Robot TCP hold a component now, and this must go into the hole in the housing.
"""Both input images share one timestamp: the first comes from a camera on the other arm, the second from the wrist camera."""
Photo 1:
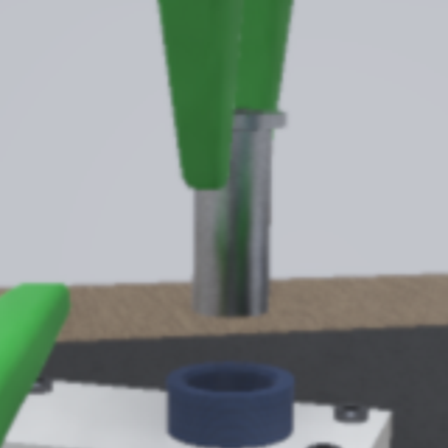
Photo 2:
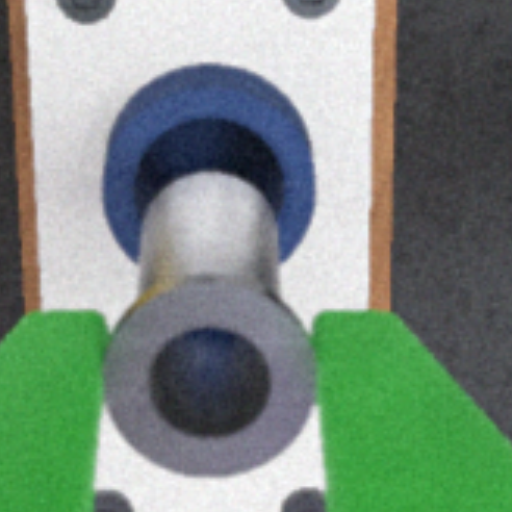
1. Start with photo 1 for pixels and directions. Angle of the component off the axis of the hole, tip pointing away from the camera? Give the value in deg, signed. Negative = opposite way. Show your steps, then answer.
If it were straight, the component would be seen about 77° from end-on
It's seen about 77° from end-on
Its back end leans 77 - 77 = 0°
Answer: 0
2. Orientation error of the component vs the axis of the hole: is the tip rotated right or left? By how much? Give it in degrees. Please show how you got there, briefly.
Tip at x=230, y=309
20 mm back along its center line: x=232, y=175
If it were straight, that would be at x=232, y=175
The difference has a component of 0.2 px right
At about 6.84 px/mm, that's 0.2 / 6.84 = 0.0 mm
Its back end leans asin(0.0 / 20) = 0° that way
Answer: 0 deg
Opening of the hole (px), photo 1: x=230, y=378
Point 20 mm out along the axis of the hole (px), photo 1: x=232, y=248
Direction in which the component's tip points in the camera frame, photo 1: [-0.03, 0.98, 0.20]
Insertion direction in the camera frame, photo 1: [-0.02, 0.98, 0.20]
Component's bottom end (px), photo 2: x=209, y=237
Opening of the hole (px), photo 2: x=208, y=192
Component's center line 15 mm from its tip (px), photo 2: x=209, y=305
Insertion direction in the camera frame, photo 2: [0.06, -0.40, 0.92]
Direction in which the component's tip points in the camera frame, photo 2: [0.06, -0.39, 0.92]
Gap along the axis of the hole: 10.7 mm
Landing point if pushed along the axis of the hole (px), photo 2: x=209, y=194
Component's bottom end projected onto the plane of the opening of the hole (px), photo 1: x=230, y=378
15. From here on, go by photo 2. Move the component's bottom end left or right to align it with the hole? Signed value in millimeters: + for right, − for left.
0.0
